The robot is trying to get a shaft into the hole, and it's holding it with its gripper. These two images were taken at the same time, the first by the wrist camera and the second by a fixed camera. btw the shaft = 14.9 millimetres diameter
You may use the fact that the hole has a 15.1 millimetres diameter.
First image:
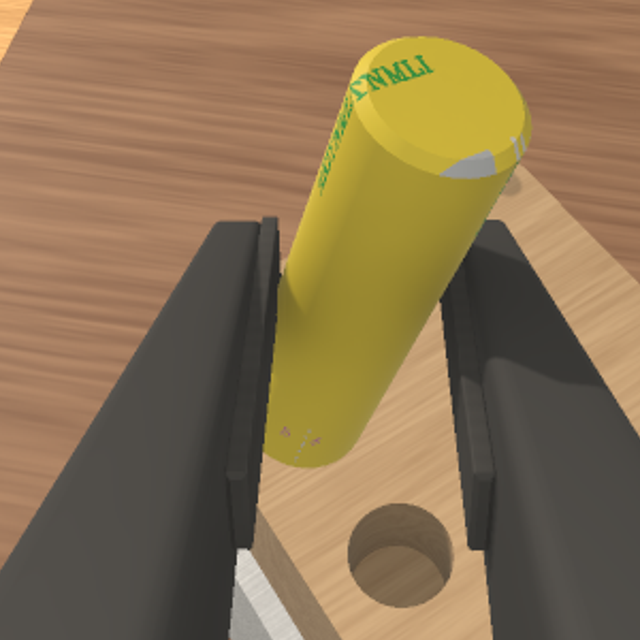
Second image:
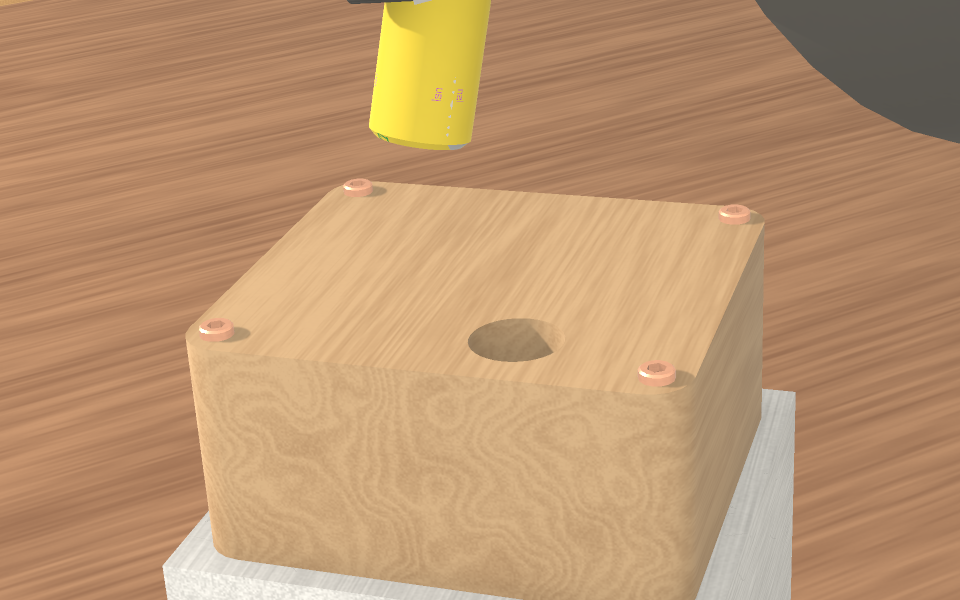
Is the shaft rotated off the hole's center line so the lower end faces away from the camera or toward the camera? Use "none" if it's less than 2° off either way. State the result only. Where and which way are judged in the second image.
Toward

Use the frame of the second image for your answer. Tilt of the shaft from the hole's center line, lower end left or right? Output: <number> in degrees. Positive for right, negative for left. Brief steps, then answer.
Lower end at (419, 139)
10 mm back along its center line: (428, 71)
If it were straight, that would be at (414, 73)
The difference has a component of 13.8 px right
At about 7.02 px/mm, that's 13.8 / 7.02 = 2.0 mm
Its rear end leans asin(2.0 / 10) = 12° that way, so its lower end points left
=> -12

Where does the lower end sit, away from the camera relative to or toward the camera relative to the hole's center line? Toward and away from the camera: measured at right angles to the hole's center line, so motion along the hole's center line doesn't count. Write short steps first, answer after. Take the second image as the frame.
The second image: lower end at (419, 139), hole at (516, 339)
The first image: lower end at (300, 412), hole at (400, 553)
Let g be the gap along the axis, d the offset away from the second image's camera, and s the offset to the right in the second image
s ≈ -12.7 mm
In the second image it looks 29.5 mm out along the axis: 0.9 g + 0.44 d + 0.01 s = 29.5
In the first image it looks 14.7 mm out along the axis: 0.34 g + 0.81 d - 0.48 s = 14.7
Solving: g = 34.9 mm, d = -4.0 mm
=> Toward

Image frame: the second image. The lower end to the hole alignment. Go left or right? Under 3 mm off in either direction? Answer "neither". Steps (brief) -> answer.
Lower end at (419, 139), hole at (516, 339)
Gap along the axis ≈ 35.1 mm
Pushed straight in, it lands at (434, 356)
Its miss has a component of 82.9 px left
Scale that way ≈ 6.51 px/mm
Offset = 82.9 / 6.51 = 12.7 mm
=> Right
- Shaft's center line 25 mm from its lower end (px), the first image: (352, 299)
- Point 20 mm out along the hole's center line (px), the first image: (405, 498)
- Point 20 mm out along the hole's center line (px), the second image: (510, 220)
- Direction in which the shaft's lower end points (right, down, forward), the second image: [-0.14, 0.95, 0.26]
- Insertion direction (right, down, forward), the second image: [0.05, 0.91, 0.42]
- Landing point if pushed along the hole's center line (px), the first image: (311, 524)

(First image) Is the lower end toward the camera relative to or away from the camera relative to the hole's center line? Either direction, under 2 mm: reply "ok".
Away

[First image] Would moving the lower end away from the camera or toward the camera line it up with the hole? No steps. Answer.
Toward
